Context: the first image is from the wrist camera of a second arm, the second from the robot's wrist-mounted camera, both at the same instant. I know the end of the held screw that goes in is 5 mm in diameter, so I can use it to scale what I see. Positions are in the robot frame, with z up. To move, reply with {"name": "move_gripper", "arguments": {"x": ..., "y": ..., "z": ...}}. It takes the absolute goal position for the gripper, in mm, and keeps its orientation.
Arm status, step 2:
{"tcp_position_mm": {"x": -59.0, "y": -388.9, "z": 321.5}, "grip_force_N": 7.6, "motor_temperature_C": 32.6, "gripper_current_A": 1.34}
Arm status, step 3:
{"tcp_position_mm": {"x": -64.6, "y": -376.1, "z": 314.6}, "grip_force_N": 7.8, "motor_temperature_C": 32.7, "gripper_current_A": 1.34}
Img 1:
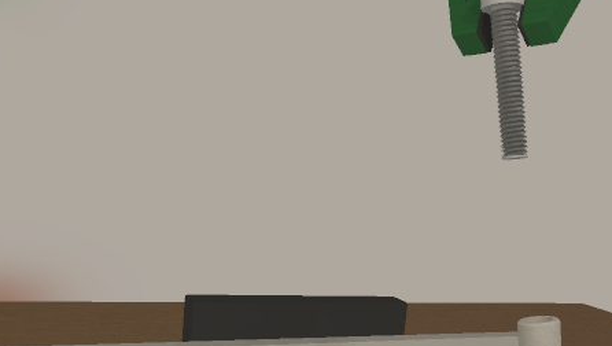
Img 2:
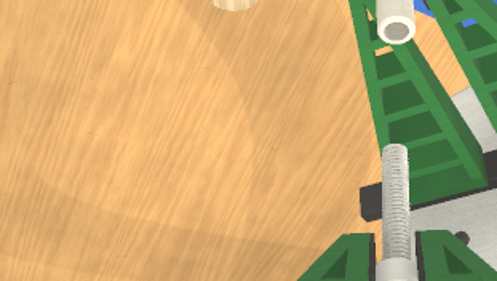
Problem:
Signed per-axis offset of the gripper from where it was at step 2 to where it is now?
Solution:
{"x": -5.6, "y": 12.8, "z": -6.9}
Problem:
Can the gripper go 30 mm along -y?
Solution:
{"name": "move_gripper", "arguments": {"x": -64.6, "y": -406.1, "z": 314.6}}
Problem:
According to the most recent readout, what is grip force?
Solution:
7.8 N
